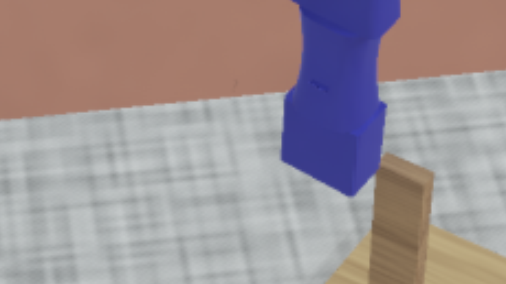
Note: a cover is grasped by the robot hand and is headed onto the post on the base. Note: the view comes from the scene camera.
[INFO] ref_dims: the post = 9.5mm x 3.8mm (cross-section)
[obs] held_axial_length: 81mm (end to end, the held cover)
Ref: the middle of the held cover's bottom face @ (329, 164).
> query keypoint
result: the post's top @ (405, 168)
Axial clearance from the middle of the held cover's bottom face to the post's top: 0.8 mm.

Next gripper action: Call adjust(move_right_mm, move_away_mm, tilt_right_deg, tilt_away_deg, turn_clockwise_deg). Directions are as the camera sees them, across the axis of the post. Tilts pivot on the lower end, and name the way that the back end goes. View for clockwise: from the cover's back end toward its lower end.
adjust(12.8, 1.0, -2, 5, -2)
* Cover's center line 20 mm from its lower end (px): (337, 81)
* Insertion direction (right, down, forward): [-0.02, 0.73, 0.68]
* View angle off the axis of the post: 47°
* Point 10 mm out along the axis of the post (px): (408, 124)
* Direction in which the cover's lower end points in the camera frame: [-0.05, 0.67, 0.74]
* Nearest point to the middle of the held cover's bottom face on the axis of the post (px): (405, 164)
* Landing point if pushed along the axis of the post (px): (329, 167)
